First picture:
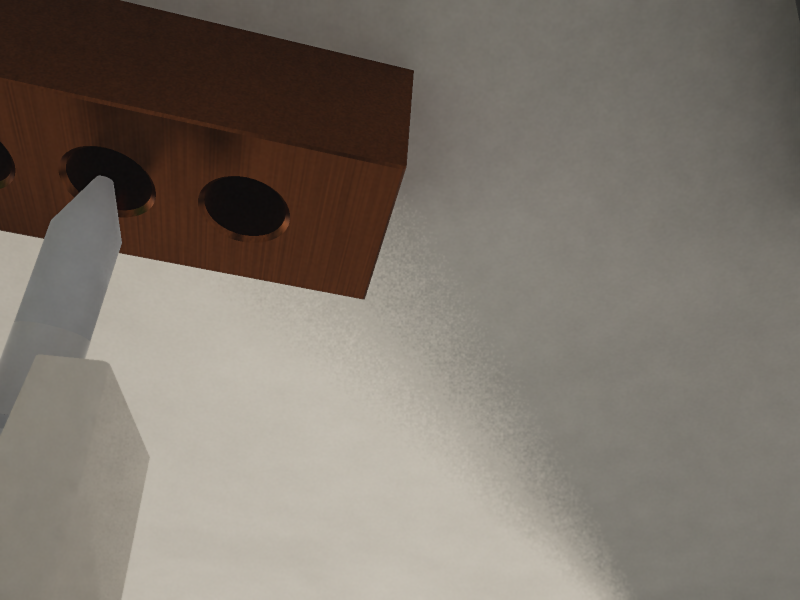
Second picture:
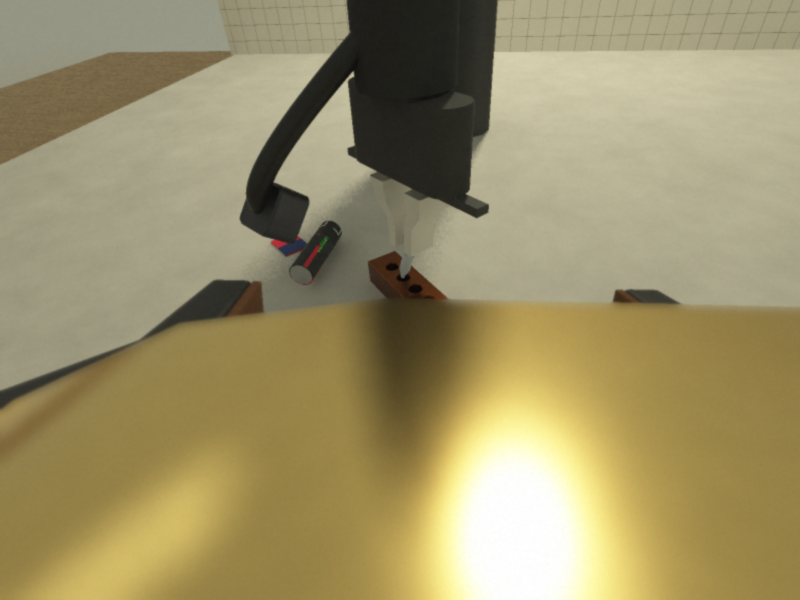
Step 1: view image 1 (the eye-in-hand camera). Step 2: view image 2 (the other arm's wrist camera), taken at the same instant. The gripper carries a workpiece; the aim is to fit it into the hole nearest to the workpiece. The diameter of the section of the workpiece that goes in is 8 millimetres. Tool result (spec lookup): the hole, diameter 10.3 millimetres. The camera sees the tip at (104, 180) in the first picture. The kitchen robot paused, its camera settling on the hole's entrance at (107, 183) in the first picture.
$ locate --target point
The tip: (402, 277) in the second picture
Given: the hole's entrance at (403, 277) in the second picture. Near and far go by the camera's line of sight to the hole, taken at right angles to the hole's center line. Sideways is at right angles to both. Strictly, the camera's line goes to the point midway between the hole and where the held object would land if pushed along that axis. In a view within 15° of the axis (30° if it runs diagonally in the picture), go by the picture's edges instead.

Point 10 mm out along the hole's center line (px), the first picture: (79, 242)
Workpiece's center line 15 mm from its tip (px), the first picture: (65, 294)
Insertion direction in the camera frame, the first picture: [0.06, -0.77, 0.63]
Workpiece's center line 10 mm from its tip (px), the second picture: (405, 265)
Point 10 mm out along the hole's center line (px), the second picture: (402, 266)
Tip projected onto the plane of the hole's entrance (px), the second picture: (402, 277)
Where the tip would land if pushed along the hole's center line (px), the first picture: (106, 177)

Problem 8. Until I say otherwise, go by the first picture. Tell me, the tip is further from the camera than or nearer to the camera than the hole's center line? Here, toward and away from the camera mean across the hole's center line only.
Nearer

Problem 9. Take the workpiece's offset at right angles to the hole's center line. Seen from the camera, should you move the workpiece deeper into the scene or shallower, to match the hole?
Deeper

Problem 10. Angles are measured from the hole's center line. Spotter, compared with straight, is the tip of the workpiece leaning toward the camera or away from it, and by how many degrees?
Toward the camera, 18.6°

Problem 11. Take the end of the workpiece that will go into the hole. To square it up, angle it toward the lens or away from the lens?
Away from the lens

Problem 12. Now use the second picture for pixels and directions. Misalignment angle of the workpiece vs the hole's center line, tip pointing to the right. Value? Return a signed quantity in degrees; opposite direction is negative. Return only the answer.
-17.5
